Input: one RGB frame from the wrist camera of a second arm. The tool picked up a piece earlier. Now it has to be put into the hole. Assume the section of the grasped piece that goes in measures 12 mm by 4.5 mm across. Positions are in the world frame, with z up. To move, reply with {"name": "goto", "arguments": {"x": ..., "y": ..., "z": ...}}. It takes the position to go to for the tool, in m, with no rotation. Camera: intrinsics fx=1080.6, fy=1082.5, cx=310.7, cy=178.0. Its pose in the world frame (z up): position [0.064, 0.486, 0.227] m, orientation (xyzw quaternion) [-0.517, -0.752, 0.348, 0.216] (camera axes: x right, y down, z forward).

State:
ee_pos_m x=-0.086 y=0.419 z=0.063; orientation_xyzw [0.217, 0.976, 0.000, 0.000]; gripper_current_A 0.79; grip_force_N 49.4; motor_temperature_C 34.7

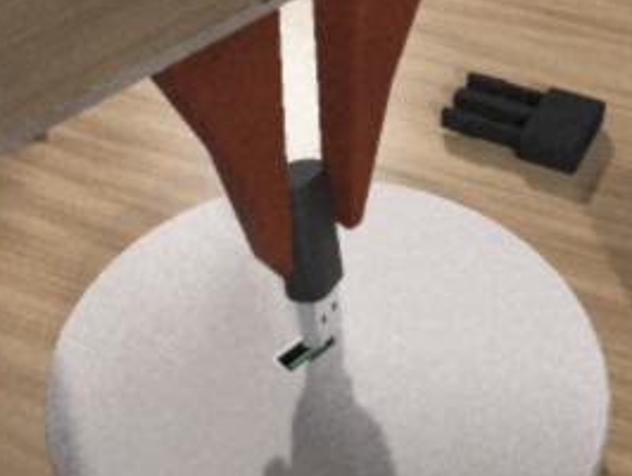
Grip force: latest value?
49.4 N

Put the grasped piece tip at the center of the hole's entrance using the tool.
{"name": "goto", "arguments": {"x": -0.082, "y": 0.416, "z": 0.061}}

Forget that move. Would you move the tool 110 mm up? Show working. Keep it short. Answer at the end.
Now at x=-0.086 y=0.419 z=0.063
Move by x=0.000 y=0.000 z=0.110
x: -0.086 + 0.000 = -0.086
y: 0.419 + 0.000 = 0.419
z: 0.063 + 0.110 = 0.173
Answer: {"name": "goto", "arguments": {"x": -0.086, "y": 0.419, "z": 0.173}}
